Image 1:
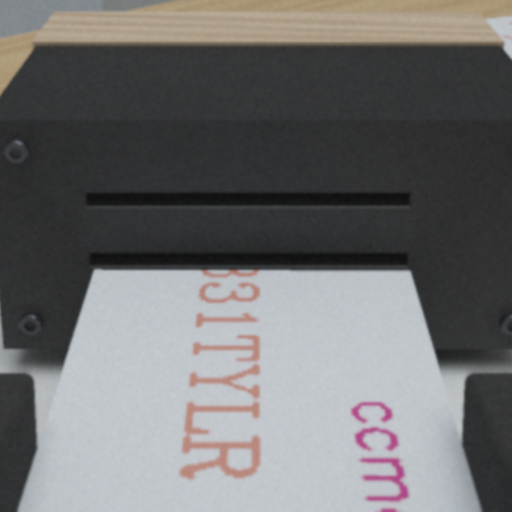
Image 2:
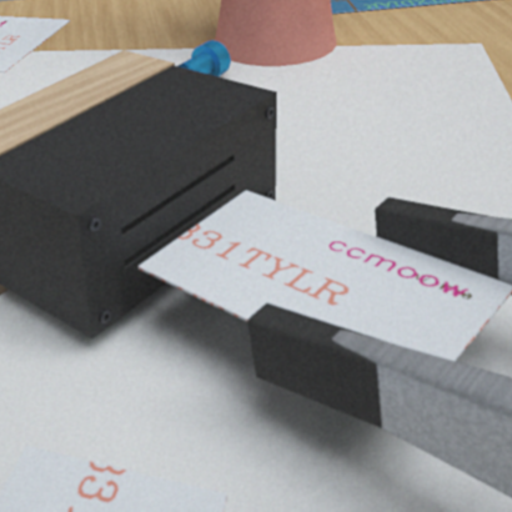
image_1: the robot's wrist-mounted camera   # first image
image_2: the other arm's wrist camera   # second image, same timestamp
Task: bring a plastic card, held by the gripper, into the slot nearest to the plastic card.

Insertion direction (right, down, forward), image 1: [0.00, -0.34, 0.94]
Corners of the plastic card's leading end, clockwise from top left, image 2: (141, 263), (243, 192), (243, 194), (141, 266)
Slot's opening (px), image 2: (183, 223)
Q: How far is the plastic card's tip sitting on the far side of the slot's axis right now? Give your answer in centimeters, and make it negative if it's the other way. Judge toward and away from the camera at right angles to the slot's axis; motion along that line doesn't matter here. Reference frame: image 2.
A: 0.06
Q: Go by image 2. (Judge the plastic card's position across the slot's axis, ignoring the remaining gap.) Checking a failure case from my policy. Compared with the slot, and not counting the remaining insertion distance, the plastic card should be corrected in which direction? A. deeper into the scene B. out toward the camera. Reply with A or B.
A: B
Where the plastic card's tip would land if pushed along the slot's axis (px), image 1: (252, 261)
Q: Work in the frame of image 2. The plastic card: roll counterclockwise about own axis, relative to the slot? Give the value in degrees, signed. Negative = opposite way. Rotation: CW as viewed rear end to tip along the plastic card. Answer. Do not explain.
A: 0.0
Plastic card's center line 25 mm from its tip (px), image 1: (251, 352)
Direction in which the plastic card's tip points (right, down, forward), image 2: [-0.68, -0.27, 0.68]
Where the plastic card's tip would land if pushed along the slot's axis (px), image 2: (184, 222)
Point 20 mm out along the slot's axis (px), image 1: (248, 319)
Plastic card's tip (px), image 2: (195, 227)
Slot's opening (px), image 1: (248, 260)
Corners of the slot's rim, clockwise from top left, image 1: (89, 254), (406, 254), (406, 266), (90, 266)
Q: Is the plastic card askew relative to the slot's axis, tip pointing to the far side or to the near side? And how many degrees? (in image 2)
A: 0.5° to the far side
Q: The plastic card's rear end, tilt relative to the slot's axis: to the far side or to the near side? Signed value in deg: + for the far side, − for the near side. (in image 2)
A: -0.5
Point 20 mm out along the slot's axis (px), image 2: (235, 244)
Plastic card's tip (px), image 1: (252, 272)
